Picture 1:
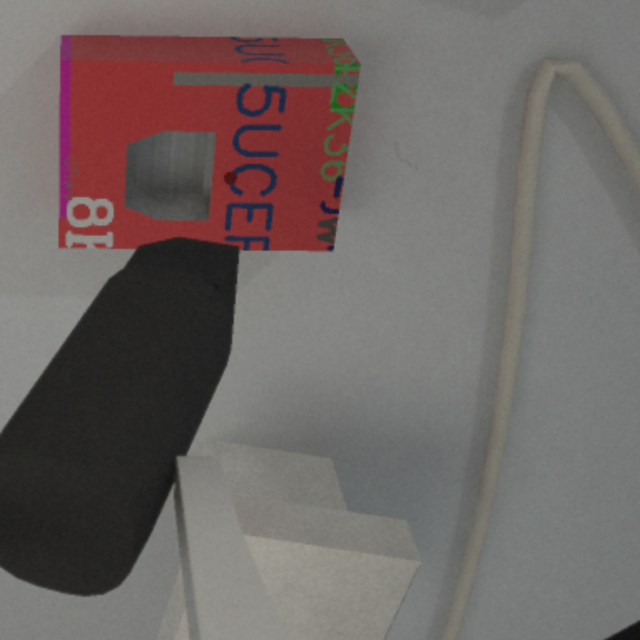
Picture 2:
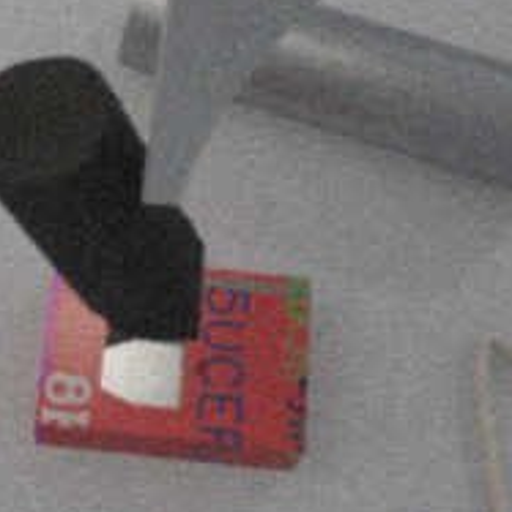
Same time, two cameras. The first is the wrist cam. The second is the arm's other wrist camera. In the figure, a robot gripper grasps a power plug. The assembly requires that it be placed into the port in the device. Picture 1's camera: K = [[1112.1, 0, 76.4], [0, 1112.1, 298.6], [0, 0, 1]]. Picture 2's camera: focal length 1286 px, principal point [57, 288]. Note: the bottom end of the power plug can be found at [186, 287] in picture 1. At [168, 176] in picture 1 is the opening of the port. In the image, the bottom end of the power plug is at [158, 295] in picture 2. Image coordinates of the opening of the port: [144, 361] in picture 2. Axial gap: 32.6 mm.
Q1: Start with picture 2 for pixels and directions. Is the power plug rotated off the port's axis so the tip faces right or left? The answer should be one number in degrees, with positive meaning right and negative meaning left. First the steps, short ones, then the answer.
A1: Tip at [158, 295]
30 mm back along its center line: [92, 200]
If it were straight, that would be at [175, 201]
The difference has a component of 82.4 px left
At about 8.05 px/mm, that's 82.4 / 8.05 = 10.2 mm
Its back end leans asin(10.2 / 30) = 20° that way, so its tip points right
=> 20
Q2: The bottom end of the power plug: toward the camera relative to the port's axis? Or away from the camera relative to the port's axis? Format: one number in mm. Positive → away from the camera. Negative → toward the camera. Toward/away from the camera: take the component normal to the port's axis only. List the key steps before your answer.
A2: Picture 2: tip at [158, 295], port at [144, 361]
Picture 1: tip at [186, 287], port at [168, 176]
Let g be the gap along the axis, d the offset away from picture 2's camera, and s the offset to the right in picture 2
s ≈ 0.2 mm
In picture 2 it looks 9.9 mm out along the axis: 0.34 g + 0.94 d = 9.9
In picture 1 it looks 14.7 mm out along the axis: 0.41 g - 0.87 d + 0.27 s = 14.7
Solving: g = 32.9 mm, d = -1.4 mm
=> -1.4
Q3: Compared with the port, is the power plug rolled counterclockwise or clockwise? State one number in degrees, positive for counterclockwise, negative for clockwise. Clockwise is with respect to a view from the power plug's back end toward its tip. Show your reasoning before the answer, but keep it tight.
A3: Across its tip, its midline runs from [114, 297] to [202, 292]
Matched to the port, that would run from [114, 296] to [202, 293]
So it's rolled about 1° counterclockwise
=> 1
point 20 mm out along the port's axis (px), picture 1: [179, 234]
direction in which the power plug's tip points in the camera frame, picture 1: [0.34, -0.47, 0.81]
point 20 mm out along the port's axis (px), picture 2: [152, 318]
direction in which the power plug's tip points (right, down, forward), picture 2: [0.34, 0.40, 0.85]
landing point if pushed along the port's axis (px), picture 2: [144, 369]
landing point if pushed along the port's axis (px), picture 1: [169, 184]
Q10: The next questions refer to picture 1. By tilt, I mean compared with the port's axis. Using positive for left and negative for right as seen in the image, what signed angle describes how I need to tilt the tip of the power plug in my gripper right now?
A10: 20°
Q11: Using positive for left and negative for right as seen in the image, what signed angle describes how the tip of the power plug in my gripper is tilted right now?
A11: -20°
